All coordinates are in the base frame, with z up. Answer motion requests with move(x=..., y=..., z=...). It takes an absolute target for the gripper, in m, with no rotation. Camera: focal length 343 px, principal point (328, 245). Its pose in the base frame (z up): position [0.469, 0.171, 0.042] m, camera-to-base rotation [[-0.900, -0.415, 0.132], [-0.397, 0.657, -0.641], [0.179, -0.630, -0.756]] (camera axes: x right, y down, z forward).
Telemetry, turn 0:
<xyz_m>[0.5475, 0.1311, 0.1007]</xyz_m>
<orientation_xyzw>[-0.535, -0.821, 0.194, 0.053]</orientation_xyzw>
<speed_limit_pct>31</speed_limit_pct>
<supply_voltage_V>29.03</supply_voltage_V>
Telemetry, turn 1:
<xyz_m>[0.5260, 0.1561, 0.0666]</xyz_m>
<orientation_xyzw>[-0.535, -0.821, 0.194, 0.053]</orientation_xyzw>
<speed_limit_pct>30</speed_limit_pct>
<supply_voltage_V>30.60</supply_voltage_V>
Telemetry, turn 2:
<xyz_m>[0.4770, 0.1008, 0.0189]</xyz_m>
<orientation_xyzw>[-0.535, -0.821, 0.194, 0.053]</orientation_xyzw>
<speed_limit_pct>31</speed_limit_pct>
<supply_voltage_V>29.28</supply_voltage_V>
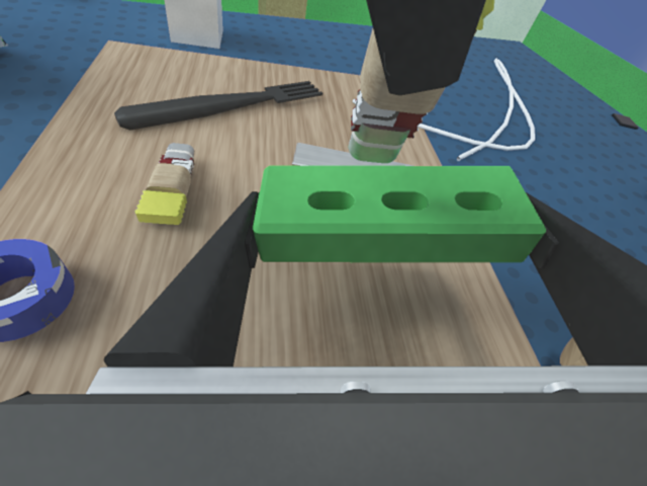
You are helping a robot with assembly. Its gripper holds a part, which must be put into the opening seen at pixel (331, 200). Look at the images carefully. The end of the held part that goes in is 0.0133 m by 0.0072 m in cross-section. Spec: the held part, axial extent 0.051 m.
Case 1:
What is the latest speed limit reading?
31%
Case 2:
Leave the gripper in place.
move(x=0.4770, y=0.1008, z=0.0189)
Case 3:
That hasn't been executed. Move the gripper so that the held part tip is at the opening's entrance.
move(x=0.4843, y=0.1019, z=-0.0017)
